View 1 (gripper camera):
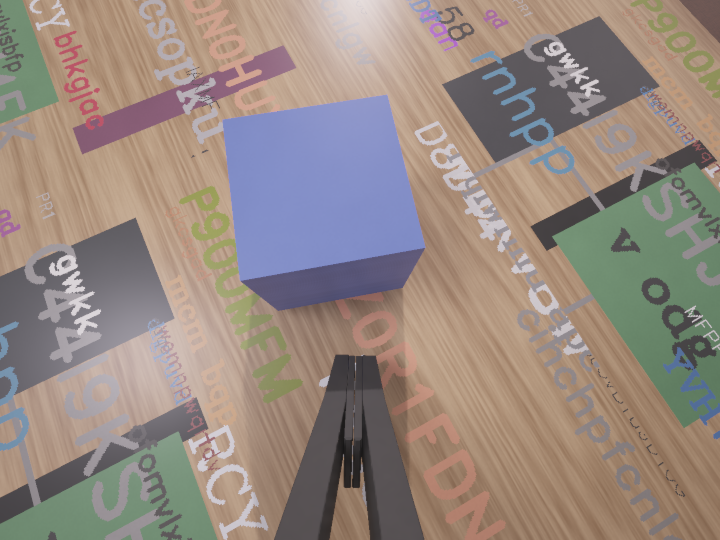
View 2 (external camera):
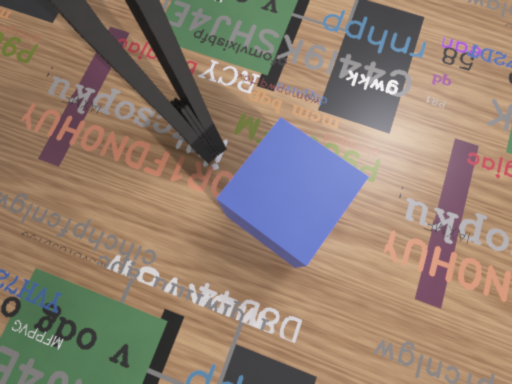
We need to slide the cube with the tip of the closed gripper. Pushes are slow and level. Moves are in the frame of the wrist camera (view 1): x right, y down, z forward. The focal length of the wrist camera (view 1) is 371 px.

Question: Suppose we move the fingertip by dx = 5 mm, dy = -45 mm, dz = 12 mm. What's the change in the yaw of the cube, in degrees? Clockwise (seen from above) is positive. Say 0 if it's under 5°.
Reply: -21
